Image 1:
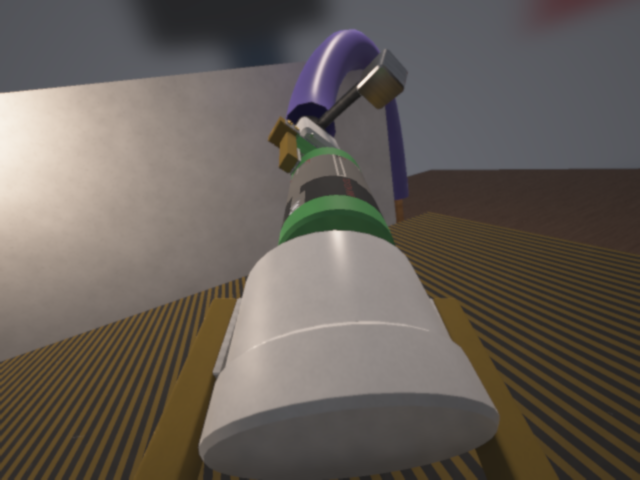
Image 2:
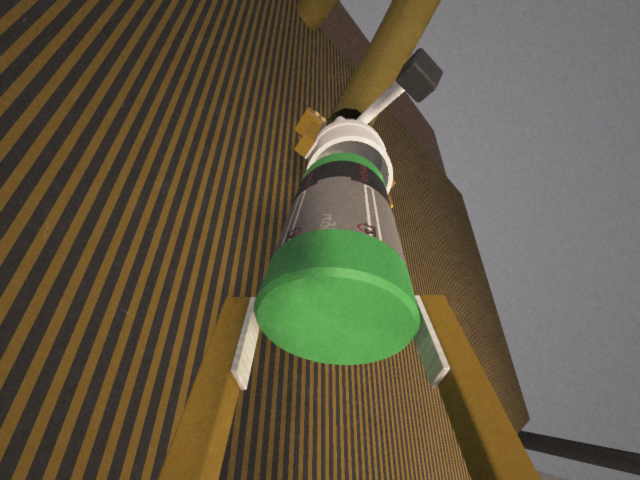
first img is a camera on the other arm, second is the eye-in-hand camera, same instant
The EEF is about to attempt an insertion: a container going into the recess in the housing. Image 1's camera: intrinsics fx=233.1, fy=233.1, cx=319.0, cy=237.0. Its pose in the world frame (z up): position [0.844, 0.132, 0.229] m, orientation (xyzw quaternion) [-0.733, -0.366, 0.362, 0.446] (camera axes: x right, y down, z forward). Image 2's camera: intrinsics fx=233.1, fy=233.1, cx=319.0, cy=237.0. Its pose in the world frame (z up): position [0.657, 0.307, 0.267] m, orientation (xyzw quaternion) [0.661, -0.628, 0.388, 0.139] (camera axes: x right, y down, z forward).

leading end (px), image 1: (336, 264)
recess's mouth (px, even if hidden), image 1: (330, 298)
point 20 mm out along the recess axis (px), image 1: (326, 265)
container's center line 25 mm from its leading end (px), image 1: (332, 236)
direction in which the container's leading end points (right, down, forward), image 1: [0.02, 0.58, -0.81]
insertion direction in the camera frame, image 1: [0.06, 0.61, -0.79]
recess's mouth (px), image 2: (348, 181)
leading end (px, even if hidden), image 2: (341, 194)
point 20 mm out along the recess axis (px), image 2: (349, 192)
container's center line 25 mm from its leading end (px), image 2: (340, 211)
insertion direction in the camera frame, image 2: [0.05, -0.61, 0.79]
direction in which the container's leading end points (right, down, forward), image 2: [0.10, -0.62, 0.78]
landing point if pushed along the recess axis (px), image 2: (341, 180)
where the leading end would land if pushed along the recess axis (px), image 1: (342, 302)

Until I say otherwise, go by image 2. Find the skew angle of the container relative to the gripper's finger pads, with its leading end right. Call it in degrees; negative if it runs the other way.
6

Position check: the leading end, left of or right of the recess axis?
left

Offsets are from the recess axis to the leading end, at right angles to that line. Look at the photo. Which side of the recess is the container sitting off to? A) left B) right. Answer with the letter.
A

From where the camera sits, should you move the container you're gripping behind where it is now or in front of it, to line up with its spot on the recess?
Behind

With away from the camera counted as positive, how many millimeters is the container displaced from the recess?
-2 mm

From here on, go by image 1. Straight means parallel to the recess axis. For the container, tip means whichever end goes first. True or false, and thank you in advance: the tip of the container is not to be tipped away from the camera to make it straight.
False

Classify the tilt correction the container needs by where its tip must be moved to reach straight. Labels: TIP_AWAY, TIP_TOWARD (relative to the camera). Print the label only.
TIP_AWAY
